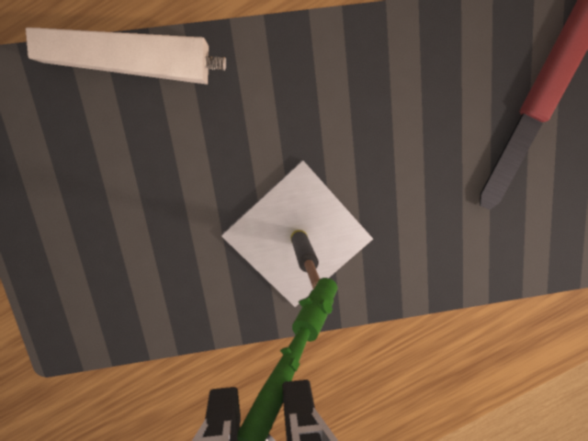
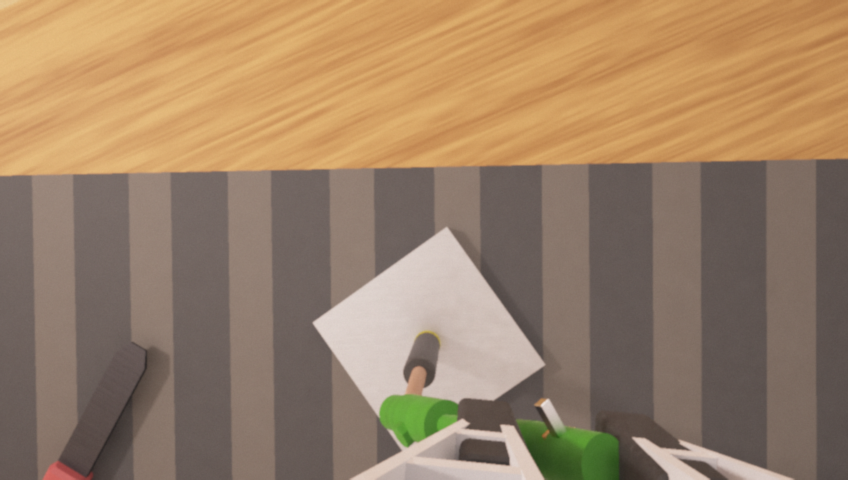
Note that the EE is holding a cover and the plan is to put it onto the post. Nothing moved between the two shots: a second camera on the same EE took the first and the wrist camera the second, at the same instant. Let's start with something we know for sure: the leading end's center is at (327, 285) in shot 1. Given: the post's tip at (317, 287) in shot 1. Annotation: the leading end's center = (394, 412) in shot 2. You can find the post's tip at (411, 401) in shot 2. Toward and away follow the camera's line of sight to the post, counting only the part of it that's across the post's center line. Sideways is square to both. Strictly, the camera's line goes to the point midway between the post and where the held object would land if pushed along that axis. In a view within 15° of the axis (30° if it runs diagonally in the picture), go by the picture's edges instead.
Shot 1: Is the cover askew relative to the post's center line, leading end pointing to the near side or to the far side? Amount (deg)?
Near side, 5°

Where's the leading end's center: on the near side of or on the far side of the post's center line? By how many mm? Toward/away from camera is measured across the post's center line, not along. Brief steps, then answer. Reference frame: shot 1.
Shot 1: leading end at (327, 285), post at (317, 287)
Shot 2: leading end at (394, 412), post at (411, 401)
Let g be the gap along the axis, d the offset away from shot 1's camera, and s the offset to the right in shot 1
s ≈ 4.9 mm
In shot 1 it looks 1.0 mm out along the axis: 0.45 g + 0.89 d - 0.03 s = 1.0
In shot 2 it looks 4.1 mm out along the axis: 0.32 g - 0.82 d + 0.48 s = 4.1
Solving: g = 3.8 mm, d = -0.6 mm
Final answer: Near side, 0.6 mm

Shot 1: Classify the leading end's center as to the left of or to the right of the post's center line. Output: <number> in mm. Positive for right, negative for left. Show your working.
Leading end at (327, 285), post at (317, 287)
Gap along the axis ≈ 3.9 mm
Pushed straight on, it lands at (326, 282)
Its miss has a component of 9.7 px right
Scale that way ≈ 1.99 px/mm
Offset = 9.7 / 1.99 = 4.9 mm
Final answer: +4.9

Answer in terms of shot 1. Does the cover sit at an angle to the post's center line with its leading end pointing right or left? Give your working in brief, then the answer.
Leading end at (327, 285)
50 mm back along its center line: (287, 366)
If it were straight, that would be at (354, 344)
The difference has a component of 71.9 px left
At about 2.69 px/mm, that's 71.9 / 2.69 = 26.7 mm
Its rear end leans asin(26.7 / 50) = 32° that way, so its leading end points right
Final answer: Right
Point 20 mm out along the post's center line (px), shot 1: (324, 305)
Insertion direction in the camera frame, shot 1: [-0.09, -0.24, 0.97]
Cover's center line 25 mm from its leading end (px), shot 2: (433, 422)
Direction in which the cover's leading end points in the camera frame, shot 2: [-0.44, 0.20, 0.88]
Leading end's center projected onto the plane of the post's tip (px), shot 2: (396, 407)

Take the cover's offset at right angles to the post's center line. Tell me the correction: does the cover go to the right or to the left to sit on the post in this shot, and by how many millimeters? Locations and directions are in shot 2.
To the right, 3.8 millimeters

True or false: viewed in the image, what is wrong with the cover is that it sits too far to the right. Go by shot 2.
False

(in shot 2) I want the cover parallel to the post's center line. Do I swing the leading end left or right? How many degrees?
Right, 24°

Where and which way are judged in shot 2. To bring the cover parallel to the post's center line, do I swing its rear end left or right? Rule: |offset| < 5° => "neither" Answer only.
Left
